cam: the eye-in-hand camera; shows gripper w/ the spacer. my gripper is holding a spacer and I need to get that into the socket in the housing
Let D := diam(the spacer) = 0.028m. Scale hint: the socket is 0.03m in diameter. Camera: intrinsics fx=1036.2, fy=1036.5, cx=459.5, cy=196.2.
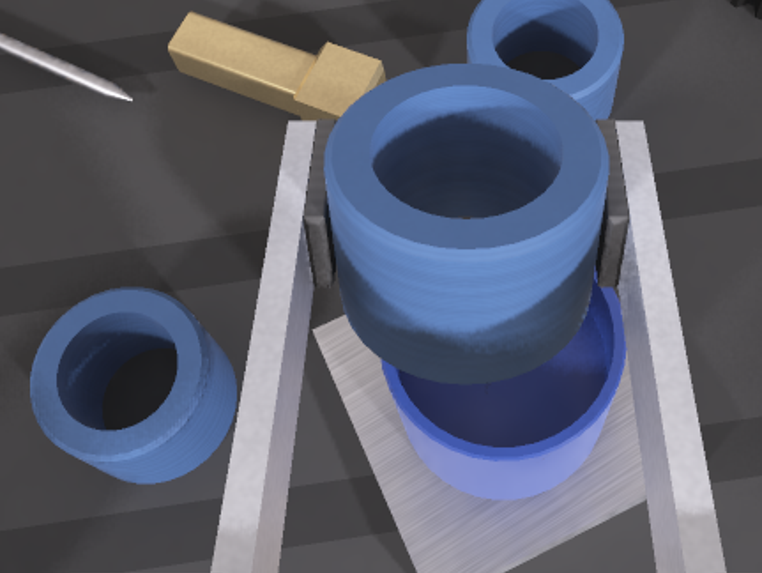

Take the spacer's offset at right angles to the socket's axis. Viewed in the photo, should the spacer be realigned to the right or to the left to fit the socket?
Right
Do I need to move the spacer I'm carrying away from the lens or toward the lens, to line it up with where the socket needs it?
I need to move it away from the lens.
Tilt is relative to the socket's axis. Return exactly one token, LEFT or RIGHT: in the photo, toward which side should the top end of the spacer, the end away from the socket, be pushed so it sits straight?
LEFT
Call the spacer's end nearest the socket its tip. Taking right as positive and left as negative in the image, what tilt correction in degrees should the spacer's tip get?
3°
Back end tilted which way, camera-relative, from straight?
Away from the camera.
